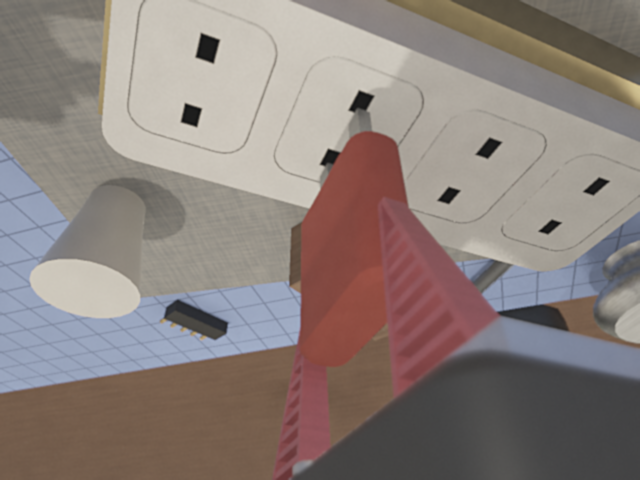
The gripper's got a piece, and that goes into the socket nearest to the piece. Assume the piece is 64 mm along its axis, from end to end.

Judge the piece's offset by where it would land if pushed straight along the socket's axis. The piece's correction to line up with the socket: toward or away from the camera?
Toward
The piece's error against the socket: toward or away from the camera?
Away
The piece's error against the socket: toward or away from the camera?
Away
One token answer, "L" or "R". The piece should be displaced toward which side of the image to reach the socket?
R
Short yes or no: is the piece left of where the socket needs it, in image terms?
Yes
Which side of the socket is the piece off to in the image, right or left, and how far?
Left, 0.8 mm
